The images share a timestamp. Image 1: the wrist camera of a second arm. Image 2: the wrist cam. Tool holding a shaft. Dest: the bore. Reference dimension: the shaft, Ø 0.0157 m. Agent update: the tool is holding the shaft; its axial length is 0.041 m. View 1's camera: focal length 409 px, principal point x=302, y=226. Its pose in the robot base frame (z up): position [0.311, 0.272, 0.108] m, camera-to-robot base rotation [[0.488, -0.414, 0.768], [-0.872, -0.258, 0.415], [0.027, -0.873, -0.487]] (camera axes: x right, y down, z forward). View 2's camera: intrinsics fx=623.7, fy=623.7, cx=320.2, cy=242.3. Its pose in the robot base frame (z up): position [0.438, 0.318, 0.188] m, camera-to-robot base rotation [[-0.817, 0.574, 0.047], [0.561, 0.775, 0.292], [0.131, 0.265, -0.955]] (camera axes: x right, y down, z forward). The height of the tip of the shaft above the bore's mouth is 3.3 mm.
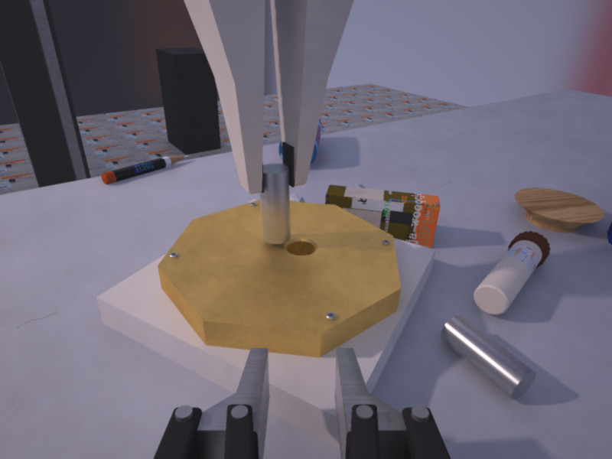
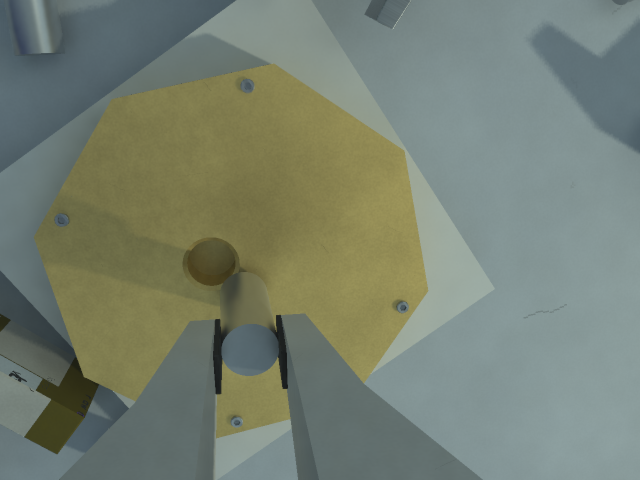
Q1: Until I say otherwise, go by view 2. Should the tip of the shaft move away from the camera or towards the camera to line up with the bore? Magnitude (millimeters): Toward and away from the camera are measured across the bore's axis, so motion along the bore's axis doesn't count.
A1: 9 mm towards
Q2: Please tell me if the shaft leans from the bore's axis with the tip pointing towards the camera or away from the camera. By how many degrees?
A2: 2 degrees towards
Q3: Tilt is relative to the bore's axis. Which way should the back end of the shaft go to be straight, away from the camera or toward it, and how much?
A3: Toward the camera, 2 degrees.
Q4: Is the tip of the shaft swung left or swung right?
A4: It's swung left.
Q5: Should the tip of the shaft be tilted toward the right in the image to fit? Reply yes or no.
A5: yes
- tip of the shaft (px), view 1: x=277, y=237
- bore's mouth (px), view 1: x=300, y=246
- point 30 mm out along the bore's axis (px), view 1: x=302, y=197
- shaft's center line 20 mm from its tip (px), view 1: x=275, y=204
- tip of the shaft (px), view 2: x=243, y=294
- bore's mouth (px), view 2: x=211, y=264
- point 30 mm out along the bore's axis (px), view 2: x=207, y=295
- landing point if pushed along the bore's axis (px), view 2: x=243, y=290
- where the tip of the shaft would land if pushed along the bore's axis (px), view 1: x=277, y=241
